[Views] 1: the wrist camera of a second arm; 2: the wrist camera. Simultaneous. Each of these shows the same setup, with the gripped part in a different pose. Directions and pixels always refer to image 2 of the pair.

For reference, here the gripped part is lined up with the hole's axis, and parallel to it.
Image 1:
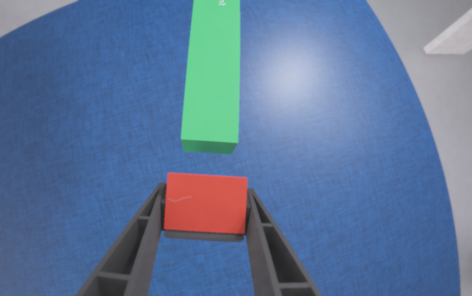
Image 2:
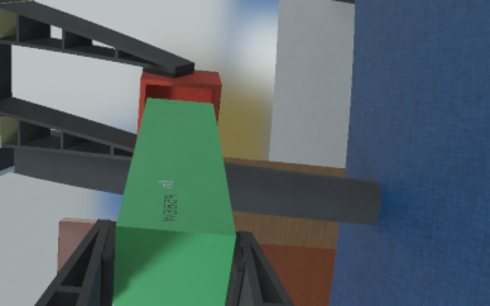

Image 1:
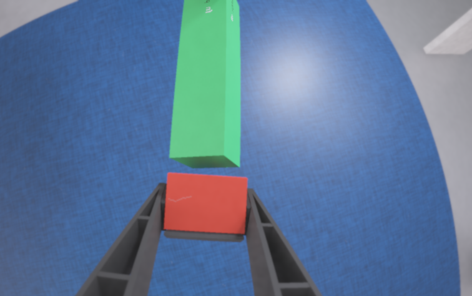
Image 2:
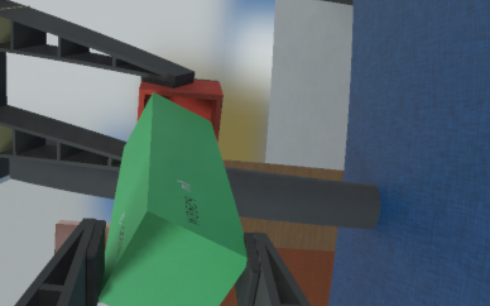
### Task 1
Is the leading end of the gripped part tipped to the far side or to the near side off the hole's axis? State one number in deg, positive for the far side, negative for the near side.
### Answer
0.7
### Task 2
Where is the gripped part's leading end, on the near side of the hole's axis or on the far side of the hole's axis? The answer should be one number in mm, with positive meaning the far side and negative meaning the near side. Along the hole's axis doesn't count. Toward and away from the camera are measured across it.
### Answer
-0.8
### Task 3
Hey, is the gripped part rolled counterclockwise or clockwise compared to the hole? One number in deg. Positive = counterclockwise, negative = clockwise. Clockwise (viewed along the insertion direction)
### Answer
-23.3
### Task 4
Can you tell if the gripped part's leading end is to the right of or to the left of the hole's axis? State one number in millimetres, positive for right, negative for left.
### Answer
-3.9

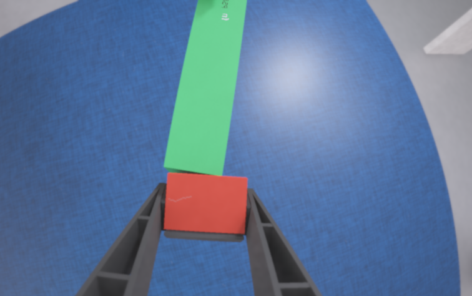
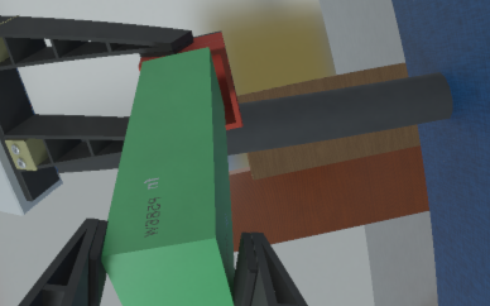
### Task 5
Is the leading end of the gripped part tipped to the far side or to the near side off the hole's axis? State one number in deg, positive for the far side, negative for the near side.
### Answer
-6.1
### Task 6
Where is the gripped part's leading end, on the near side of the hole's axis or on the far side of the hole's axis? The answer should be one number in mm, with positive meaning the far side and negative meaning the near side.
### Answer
-5.4
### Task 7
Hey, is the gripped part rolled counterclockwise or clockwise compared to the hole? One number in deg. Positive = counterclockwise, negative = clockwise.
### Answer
-0.1
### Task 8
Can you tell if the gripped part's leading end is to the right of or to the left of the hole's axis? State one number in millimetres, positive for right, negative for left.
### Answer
-2.8

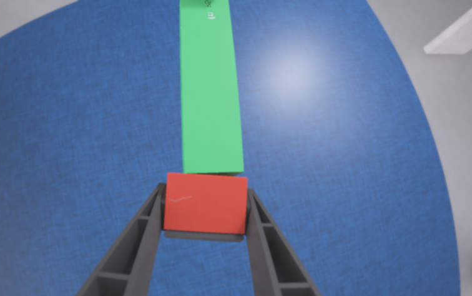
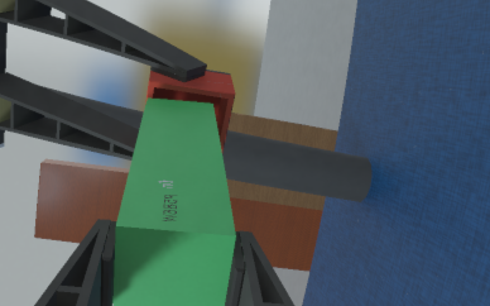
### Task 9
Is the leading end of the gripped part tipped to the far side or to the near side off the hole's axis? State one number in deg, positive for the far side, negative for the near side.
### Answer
5.9
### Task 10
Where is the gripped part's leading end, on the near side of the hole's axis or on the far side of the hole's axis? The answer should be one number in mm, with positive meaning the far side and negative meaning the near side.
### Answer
1.4
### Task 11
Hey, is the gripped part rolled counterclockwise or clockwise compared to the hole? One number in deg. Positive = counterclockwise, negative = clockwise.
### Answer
4.4
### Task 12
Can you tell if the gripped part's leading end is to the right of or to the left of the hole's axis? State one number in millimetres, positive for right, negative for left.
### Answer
-2.8

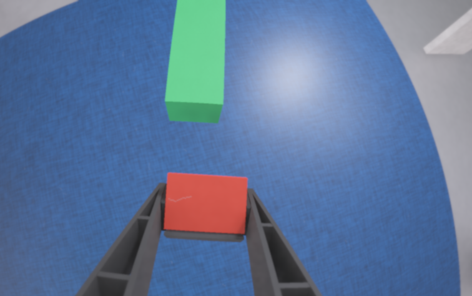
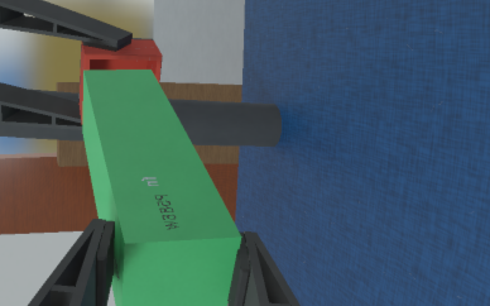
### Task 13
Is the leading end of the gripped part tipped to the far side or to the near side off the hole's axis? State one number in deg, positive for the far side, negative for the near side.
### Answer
0.0
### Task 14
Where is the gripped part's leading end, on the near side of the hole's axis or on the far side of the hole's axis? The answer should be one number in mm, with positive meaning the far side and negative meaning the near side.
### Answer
-8.8
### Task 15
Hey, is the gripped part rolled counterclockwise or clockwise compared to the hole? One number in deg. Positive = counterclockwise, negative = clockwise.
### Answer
1.0
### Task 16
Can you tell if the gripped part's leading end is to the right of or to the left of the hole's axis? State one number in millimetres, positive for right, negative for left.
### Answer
-2.9

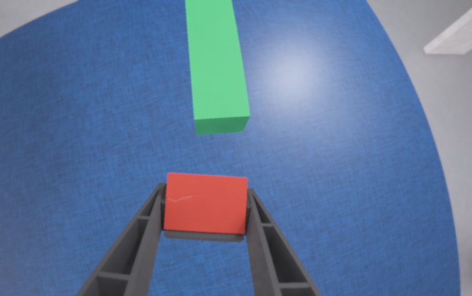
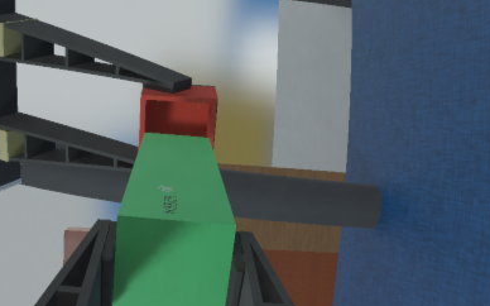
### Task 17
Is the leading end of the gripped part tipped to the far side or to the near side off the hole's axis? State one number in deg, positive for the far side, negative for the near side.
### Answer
7.9
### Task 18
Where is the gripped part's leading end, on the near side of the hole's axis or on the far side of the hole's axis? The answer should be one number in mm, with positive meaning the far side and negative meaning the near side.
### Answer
5.0
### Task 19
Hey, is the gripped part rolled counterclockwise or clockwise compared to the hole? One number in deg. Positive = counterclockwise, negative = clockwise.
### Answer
-1.2
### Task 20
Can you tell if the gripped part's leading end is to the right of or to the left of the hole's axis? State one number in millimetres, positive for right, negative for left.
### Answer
-0.5
